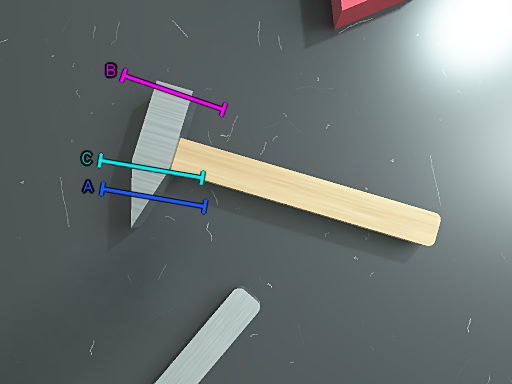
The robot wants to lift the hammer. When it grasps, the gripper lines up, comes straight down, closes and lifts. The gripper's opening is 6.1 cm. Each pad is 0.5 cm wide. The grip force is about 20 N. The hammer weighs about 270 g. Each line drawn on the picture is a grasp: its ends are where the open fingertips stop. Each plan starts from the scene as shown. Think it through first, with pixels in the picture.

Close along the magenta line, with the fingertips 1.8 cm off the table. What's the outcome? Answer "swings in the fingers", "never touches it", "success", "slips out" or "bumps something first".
Open fingertips: (123, 75) and (223, 109)
Way in: clear.
The fingers overlap it by 0.4 cm from their tips.
Width at the pads: 2.1 cm
Once gripped, the pads press on it head-on.
Weight: about 270 g
Center of mass: (177, 150), 3.3 cm horizontally from the middle of where it's gripped
The pads can hold that.
Answer: success

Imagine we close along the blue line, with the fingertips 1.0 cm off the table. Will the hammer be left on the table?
Open fingertips: (102, 188) and (204, 206)
Way in: clear.
The fingers overlap it by 1.2 cm from their tips.
Width at the pads: 1.1 cm
Once gripped, the pads press on it about 15° from head-on.
Weight: about 270 g
Center of mass: (177, 150), 3.2 cm horizontally from the middle of where it's gripped
The pads can hold that.
Answer: No.
